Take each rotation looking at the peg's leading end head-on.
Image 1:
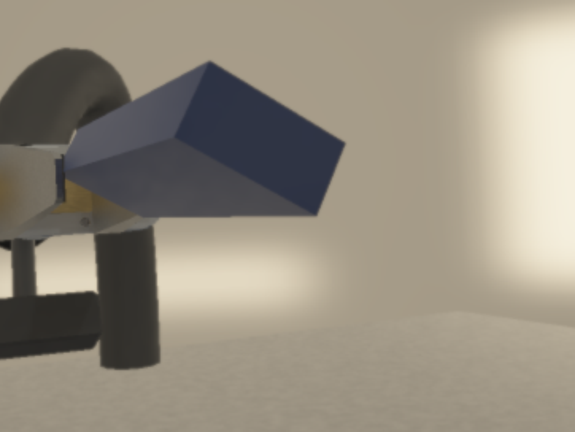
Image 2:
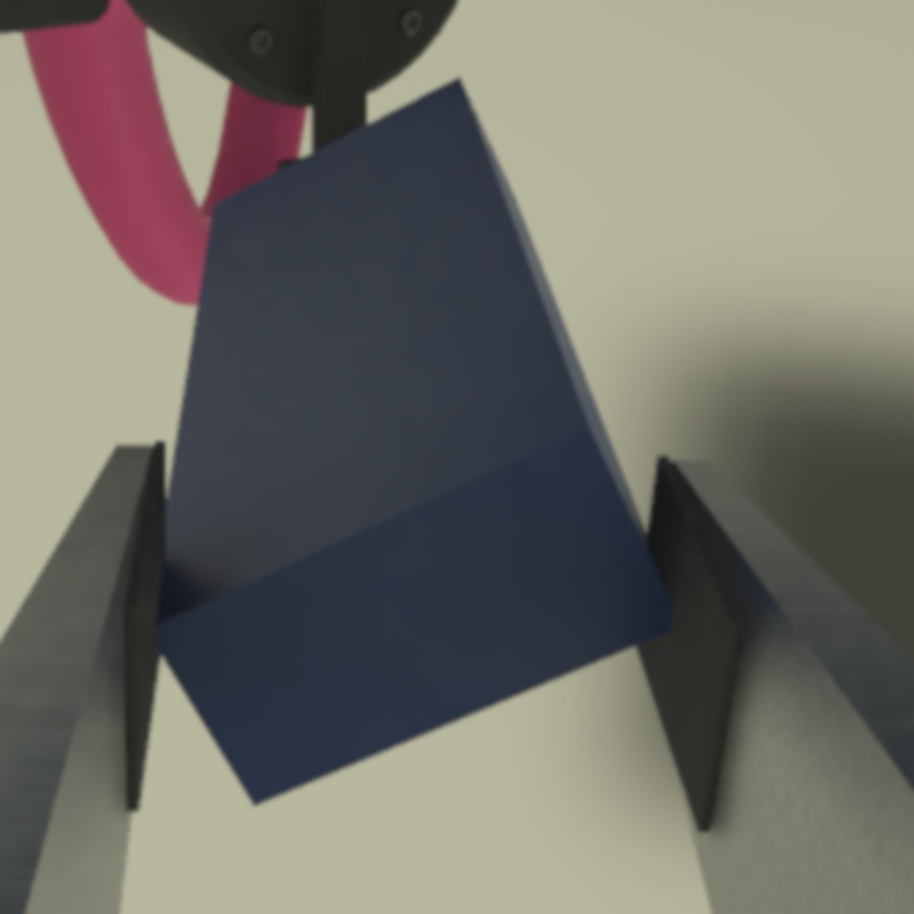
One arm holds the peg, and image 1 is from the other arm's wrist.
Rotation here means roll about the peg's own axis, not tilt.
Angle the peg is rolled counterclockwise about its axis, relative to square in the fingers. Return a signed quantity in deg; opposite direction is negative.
-28.8

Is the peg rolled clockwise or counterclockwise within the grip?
Clockwise
